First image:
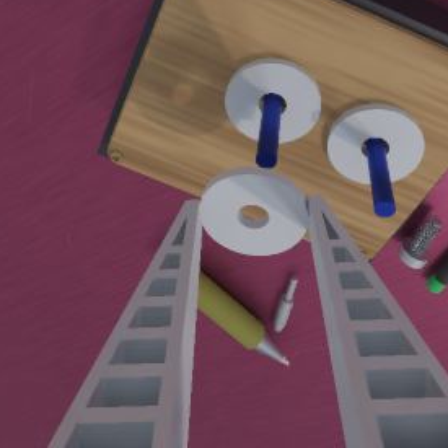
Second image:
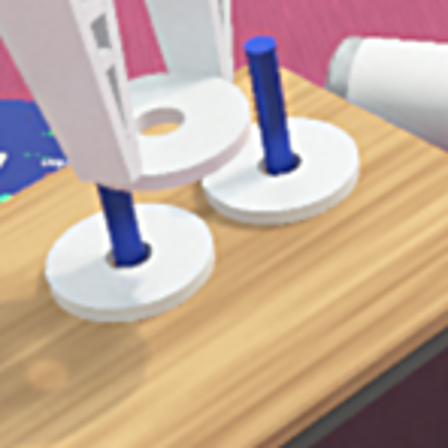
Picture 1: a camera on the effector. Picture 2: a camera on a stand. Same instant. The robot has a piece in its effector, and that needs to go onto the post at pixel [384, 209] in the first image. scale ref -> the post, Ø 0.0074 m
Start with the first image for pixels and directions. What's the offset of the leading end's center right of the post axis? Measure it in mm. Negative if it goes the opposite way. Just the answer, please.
-44.7

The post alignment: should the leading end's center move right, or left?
Right

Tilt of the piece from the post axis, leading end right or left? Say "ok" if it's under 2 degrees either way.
ok
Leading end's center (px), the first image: (254, 207)
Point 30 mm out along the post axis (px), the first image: (396, 281)
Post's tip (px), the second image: (259, 44)
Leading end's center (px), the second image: (162, 138)
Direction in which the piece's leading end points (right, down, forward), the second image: [0.08, 0.82, 0.56]
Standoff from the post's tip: 4.2 mm
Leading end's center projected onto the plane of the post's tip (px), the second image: (165, 154)
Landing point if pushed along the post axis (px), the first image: (255, 199)

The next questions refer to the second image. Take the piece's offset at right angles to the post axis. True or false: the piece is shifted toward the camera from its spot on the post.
True

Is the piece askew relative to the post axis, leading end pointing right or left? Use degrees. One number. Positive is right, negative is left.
0
